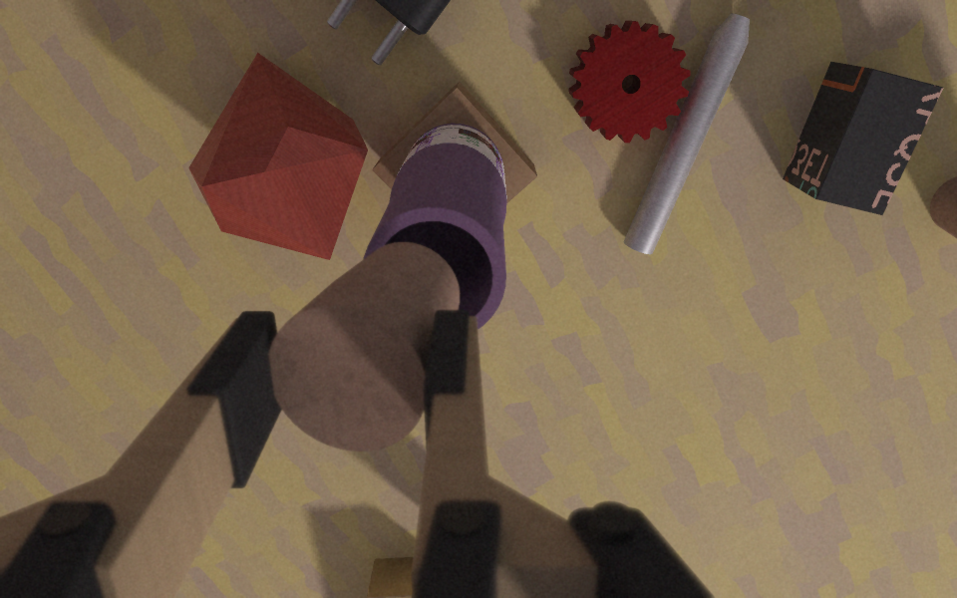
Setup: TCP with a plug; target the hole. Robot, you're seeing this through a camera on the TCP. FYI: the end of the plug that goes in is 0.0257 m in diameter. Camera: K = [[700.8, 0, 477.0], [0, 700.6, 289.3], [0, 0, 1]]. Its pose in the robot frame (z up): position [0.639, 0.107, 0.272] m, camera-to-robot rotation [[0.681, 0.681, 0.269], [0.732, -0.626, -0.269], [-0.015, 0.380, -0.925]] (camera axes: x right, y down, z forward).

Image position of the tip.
(408, 292)
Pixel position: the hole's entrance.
(434, 277)
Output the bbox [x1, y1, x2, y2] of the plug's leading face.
[357, 242, 459, 339]
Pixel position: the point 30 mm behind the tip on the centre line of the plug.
(363, 356)
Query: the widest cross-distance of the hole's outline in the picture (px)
118 px
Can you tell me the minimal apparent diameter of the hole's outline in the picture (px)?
108 px
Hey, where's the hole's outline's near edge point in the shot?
(447, 222)
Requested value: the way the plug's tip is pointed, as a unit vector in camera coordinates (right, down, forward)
[0.17, -0.37, 0.91]
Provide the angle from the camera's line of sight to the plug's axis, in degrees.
27 degrees
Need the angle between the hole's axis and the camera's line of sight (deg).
22 degrees
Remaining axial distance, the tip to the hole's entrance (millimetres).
8 mm
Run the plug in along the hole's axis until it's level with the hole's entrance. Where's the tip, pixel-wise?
(412, 277)
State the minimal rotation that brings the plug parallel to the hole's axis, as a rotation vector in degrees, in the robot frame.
[-6, 6, 0]
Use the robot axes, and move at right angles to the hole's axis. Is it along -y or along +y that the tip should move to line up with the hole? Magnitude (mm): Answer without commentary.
+y, 4 mm
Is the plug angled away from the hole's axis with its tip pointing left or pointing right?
Right
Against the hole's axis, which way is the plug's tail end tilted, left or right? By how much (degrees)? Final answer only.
Left, 9 degrees
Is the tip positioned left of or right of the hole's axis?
Left
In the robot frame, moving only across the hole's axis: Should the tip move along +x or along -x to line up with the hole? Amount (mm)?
+x, 3 mm
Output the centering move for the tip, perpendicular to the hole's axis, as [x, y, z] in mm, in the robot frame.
[3.3, 3.7, 0.0]
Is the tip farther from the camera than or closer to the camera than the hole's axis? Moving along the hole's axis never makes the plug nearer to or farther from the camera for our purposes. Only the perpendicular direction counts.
Farther
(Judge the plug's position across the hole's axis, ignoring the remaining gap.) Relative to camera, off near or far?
Far
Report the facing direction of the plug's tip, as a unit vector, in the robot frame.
[0.11, 0.11, -0.99]
